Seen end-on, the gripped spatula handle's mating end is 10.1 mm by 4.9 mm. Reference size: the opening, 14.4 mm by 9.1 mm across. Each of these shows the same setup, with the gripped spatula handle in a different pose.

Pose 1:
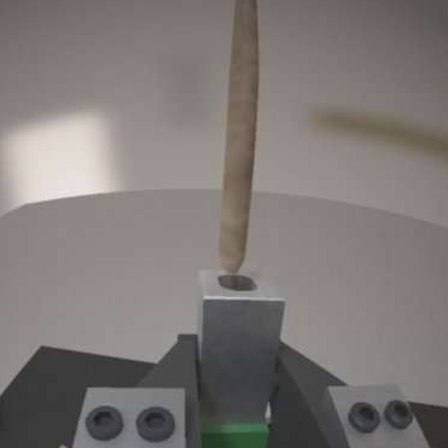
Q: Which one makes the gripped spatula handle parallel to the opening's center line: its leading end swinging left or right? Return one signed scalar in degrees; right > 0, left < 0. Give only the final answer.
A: 2
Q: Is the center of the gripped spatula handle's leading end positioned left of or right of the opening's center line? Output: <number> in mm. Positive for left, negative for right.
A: 2
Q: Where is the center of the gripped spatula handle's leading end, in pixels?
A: (229, 270)
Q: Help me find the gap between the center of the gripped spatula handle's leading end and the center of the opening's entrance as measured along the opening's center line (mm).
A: 3 mm

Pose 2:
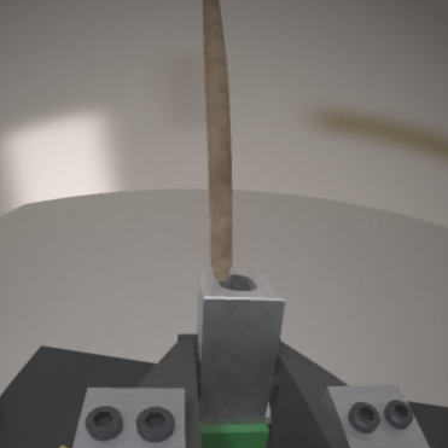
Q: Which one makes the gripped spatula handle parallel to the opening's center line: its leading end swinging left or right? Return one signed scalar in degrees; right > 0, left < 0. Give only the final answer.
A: -2
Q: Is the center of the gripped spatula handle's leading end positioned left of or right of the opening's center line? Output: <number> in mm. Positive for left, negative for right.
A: 4
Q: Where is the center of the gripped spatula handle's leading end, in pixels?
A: (220, 277)
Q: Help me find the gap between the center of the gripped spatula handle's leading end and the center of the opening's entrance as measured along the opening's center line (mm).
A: 2 mm

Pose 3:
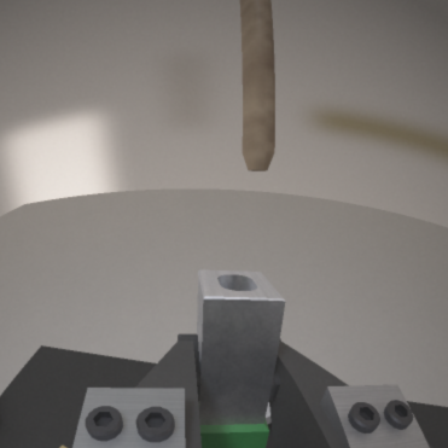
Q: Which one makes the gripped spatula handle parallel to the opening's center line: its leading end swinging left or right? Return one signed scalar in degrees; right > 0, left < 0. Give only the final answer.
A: 0
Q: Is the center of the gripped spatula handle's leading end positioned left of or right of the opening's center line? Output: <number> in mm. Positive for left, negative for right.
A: -3
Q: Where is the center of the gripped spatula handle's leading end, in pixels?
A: (257, 170)
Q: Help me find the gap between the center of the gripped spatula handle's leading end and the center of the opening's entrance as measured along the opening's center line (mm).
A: 27 mm

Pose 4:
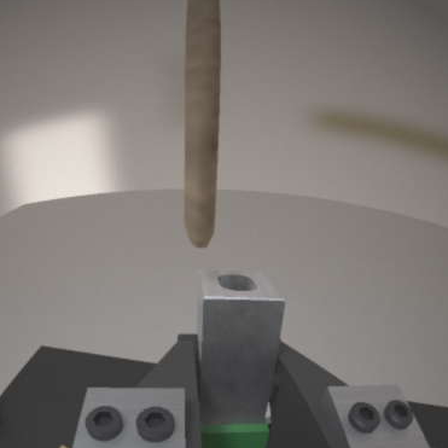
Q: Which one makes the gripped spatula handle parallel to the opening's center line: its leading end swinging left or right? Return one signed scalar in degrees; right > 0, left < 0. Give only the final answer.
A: 2
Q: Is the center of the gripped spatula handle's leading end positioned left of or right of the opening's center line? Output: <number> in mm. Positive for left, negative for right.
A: 10
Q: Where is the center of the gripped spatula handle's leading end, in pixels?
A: (198, 243)
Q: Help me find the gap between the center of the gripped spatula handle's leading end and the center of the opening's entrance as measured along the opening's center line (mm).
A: 10 mm

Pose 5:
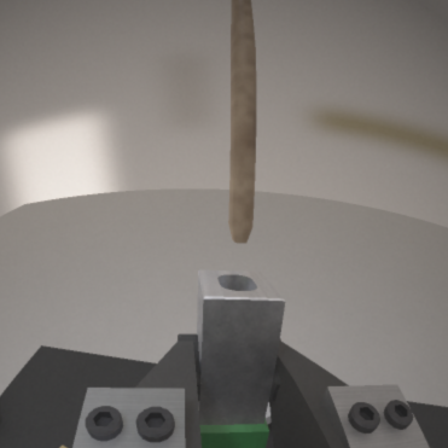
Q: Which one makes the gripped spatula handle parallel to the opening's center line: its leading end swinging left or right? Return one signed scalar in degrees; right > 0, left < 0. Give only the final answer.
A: 0
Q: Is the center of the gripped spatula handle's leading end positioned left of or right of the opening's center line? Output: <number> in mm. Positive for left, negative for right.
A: 0
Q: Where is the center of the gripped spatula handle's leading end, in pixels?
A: (239, 241)
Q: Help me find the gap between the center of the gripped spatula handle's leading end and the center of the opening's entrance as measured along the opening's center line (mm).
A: 10 mm

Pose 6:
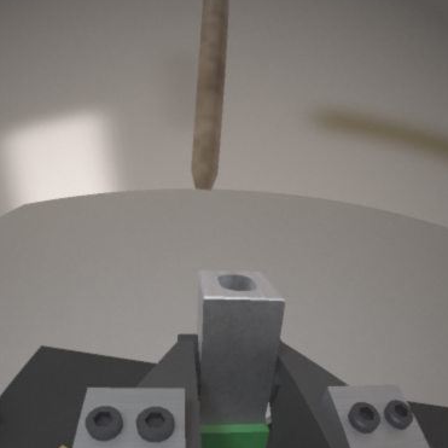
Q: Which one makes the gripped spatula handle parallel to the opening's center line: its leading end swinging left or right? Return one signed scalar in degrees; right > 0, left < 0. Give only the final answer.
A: 3
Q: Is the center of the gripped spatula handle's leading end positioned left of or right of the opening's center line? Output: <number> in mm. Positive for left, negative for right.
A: 9
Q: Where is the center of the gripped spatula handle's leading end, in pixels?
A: (203, 189)
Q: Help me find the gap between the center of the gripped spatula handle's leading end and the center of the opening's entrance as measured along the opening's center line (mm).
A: 22 mm

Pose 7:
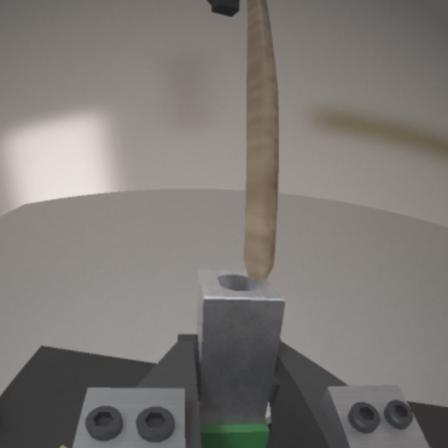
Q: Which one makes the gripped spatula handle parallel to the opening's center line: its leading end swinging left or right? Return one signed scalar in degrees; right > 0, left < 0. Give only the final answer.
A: -1
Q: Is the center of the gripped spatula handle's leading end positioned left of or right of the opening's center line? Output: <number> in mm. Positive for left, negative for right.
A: -5
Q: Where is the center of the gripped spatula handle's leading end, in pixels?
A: (257, 278)
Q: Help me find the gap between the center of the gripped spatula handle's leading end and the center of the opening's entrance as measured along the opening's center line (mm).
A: 1 mm

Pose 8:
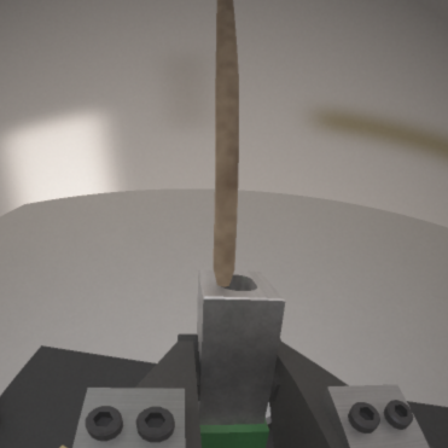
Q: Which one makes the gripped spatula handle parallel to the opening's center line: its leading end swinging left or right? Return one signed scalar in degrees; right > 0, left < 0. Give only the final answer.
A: 0
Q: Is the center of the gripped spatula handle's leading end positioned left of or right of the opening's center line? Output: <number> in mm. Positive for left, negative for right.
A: 3
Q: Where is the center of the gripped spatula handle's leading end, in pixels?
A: (222, 282)
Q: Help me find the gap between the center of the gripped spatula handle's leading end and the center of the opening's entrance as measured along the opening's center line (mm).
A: 1 mm
